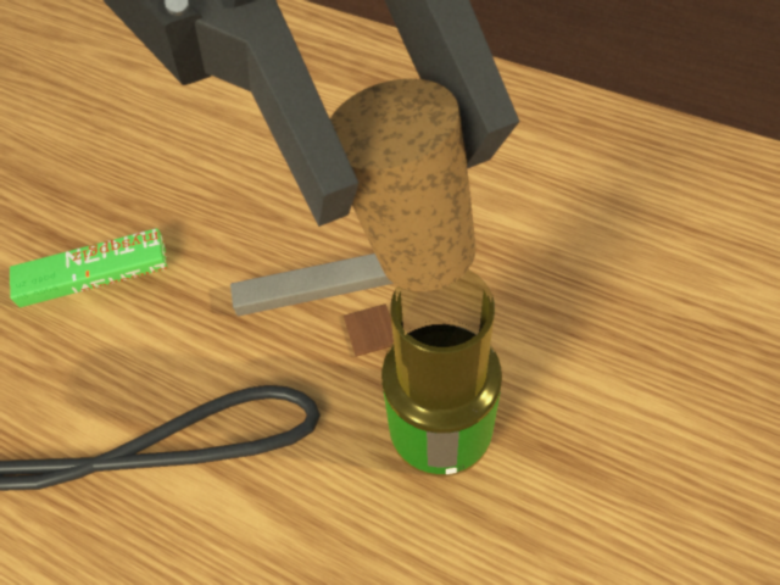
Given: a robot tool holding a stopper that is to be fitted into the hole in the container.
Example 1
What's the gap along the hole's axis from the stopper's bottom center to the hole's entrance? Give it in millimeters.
41.4 mm
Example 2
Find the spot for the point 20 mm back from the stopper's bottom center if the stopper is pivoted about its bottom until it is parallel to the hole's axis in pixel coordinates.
(427, 207)
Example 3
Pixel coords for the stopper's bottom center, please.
(428, 253)
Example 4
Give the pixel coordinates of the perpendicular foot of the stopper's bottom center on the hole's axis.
(443, 229)
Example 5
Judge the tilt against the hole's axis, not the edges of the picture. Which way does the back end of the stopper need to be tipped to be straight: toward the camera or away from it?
The back end needs to be tipped toward the camera.
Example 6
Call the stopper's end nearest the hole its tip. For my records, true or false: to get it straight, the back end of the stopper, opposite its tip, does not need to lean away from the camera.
True
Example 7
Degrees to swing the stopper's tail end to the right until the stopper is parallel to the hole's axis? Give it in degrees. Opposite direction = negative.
+10.2
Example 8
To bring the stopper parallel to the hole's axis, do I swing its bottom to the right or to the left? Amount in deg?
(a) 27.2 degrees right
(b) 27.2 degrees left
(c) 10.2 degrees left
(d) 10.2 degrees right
c
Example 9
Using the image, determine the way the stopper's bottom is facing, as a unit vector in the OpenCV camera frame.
[0.23, 0.61, 0.76]
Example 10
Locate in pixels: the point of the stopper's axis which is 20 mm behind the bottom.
(412, 200)
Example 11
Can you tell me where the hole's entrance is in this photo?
(442, 306)
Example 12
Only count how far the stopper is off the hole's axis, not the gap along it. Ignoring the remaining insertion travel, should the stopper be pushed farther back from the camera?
Yes.
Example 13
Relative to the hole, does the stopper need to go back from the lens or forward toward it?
Back from the lens, 7.7 mm.
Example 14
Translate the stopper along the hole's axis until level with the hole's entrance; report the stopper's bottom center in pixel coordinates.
(429, 327)
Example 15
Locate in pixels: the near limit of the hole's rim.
(442, 347)
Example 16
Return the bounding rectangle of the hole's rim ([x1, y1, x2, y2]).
[396, 267, 488, 347]
